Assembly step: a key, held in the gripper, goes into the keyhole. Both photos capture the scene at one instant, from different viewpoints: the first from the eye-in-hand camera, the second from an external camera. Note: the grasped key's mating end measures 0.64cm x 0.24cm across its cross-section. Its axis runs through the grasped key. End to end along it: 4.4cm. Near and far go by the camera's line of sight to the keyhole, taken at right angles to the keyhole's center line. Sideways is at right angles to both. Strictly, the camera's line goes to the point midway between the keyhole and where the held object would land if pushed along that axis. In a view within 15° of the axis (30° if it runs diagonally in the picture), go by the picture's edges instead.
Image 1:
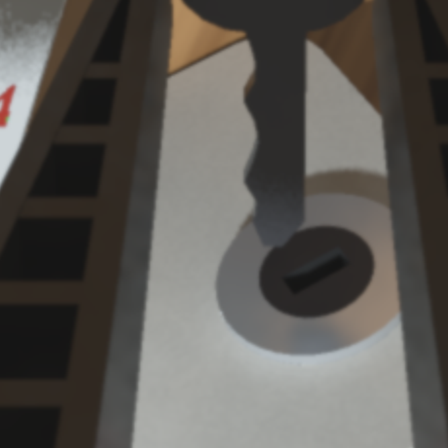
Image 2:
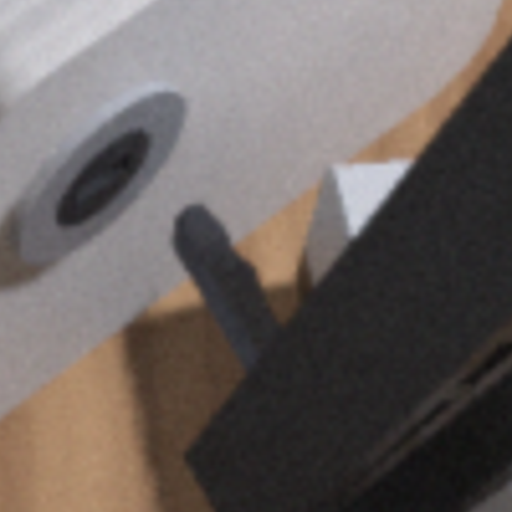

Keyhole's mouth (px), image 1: x=316, y=270
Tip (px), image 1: x=272, y=238
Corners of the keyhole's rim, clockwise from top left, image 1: x=281, y=277, x=338, y=246, x=351, y=263, x=294, y=295
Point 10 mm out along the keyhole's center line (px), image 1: x=297, y=206
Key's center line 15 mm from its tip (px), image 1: x=272, y=114
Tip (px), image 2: x=187, y=211
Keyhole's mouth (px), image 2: x=103, y=178
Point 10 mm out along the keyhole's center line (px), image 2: x=178, y=247
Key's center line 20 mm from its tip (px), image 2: x=294, y=388
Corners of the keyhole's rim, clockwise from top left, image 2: x=78, y=189, x=131, y=151, x=128, y=168, x=75, y=206
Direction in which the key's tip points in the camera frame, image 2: [-0.37, -0.77, 0.51]
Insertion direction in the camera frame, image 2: [-0.60, -0.62, 0.50]
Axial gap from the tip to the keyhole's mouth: 7.7 mm
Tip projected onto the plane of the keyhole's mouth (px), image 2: x=130, y=159
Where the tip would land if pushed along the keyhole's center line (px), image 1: x=288, y=287

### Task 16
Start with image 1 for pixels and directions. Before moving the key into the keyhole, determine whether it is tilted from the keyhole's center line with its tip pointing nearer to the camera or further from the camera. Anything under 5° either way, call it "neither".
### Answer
Nearer

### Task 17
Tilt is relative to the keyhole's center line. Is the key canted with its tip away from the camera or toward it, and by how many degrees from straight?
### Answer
Tip toward the camera, 8°

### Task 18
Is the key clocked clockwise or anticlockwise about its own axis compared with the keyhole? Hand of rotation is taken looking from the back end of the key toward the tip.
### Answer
Clockwise

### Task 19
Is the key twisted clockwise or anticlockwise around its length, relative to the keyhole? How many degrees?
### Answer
26° clockwise

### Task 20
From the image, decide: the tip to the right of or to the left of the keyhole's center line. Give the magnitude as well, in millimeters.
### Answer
3.3 mm left

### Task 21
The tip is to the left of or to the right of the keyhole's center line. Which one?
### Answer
Left

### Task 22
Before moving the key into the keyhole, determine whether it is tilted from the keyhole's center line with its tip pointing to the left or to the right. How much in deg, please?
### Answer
14° left

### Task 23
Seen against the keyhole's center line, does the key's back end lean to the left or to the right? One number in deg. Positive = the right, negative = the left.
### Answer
+14

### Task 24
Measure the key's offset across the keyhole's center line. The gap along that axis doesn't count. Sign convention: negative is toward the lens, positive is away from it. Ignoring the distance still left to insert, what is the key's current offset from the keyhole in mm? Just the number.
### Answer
-1.0

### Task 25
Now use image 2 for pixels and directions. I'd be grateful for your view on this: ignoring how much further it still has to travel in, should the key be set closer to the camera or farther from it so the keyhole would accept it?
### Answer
closer

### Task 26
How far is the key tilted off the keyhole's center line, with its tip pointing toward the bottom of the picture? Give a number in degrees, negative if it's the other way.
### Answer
-16
